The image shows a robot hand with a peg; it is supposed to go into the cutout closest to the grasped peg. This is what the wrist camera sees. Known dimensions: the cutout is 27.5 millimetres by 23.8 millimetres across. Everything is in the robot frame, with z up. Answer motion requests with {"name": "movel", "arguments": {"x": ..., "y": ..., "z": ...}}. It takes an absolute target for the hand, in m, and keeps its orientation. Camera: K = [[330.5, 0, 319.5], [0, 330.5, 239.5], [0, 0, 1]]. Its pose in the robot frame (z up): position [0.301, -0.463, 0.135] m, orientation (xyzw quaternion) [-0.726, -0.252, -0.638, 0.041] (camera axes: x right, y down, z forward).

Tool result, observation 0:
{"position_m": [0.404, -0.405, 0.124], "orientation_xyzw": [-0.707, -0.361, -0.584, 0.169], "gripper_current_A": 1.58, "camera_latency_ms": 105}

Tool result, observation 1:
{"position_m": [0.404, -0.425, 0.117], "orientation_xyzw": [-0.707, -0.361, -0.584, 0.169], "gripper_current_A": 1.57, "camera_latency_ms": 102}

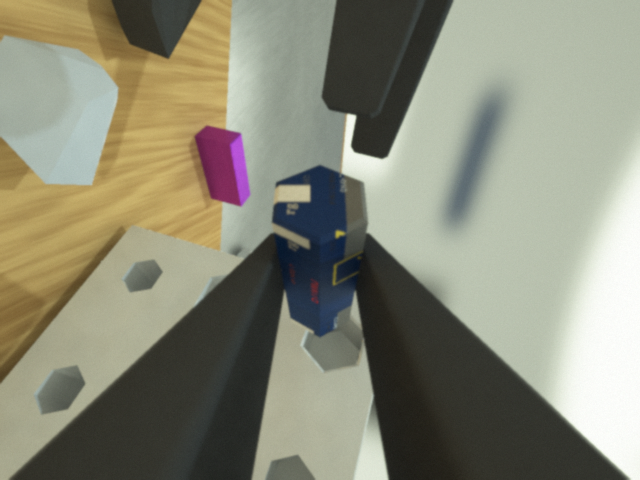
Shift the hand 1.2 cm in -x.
{"name": "movel", "arguments": {"x": 0.392, "y": -0.425, "z": 0.117}}
